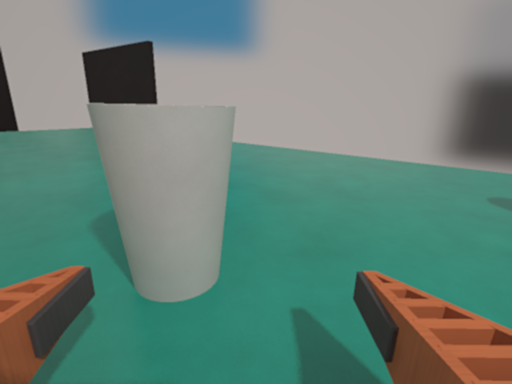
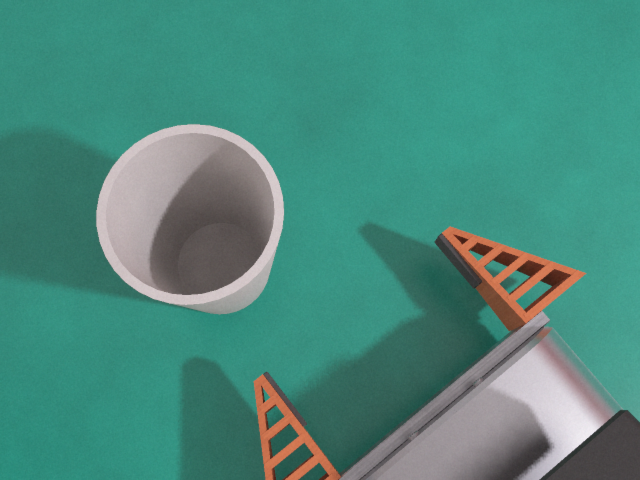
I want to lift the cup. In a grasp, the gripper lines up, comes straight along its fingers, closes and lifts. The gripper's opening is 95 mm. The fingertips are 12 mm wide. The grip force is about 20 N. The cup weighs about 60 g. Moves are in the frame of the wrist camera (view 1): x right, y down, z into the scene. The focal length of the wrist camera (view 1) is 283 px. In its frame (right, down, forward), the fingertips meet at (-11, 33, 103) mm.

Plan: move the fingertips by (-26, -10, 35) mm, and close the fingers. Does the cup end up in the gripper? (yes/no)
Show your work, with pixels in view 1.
Open fingertips: (80, 237) and (275, 241)
Their height above the table: 35 mm
Way in: clear.
The fingers overlap it by 6 mm from their tips.
They only catch its edge, so the first finger pushes it aside.
Answer: no
